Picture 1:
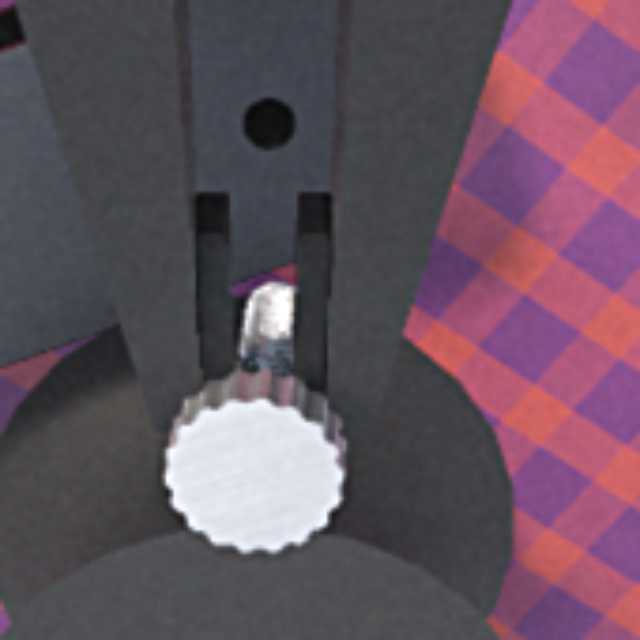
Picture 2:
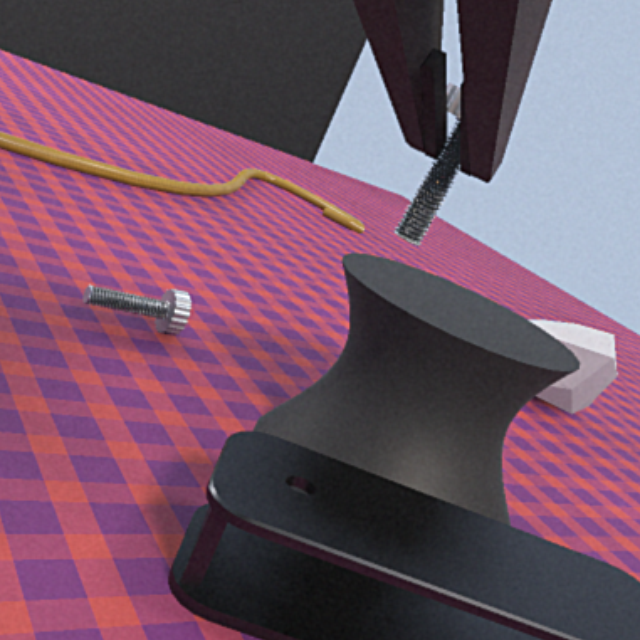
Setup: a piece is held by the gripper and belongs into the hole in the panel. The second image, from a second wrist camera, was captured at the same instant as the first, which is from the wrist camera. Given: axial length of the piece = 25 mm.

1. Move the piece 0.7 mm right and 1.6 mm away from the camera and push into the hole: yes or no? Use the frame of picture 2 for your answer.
No. Swing the piece's rear end 5 degrees left, pivoting on its tip. Then make that move, and push it straight in.
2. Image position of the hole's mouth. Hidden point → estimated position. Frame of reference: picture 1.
(269, 124)
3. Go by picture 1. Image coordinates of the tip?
(278, 310)
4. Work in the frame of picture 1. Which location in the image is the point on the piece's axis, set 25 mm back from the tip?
(253, 475)
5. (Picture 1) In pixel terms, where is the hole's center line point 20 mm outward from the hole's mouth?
(271, 204)
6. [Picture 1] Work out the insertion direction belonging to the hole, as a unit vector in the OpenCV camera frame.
[-0.01, -0.53, 0.85]
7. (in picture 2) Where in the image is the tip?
(406, 238)
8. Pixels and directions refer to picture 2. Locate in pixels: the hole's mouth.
(300, 485)
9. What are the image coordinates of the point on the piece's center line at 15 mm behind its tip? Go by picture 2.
(451, 157)
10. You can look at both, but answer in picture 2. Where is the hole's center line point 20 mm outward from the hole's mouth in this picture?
(349, 376)
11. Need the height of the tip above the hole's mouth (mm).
45.0 mm
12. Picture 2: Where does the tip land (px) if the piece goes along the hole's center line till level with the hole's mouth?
(295, 487)
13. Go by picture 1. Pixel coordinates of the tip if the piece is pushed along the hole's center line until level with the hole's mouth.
(271, 107)
